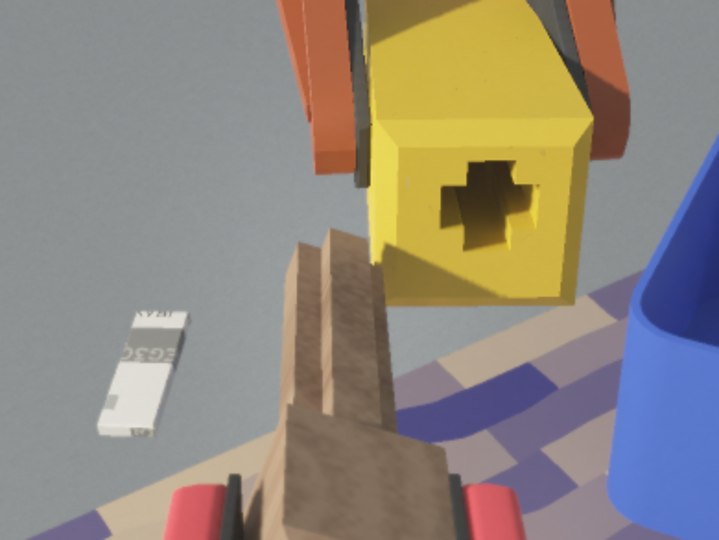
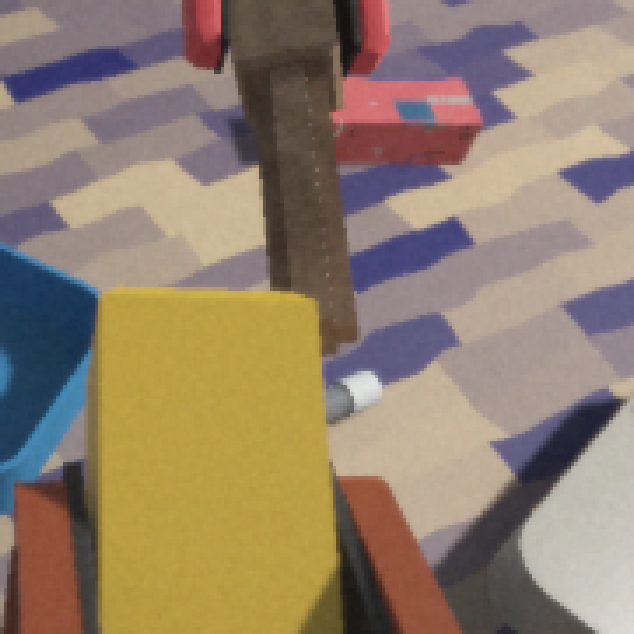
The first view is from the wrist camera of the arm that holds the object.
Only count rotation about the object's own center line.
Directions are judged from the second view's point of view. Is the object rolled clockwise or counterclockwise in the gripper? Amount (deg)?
20° counterclockwise
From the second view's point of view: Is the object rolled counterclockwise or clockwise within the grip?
Counterclockwise
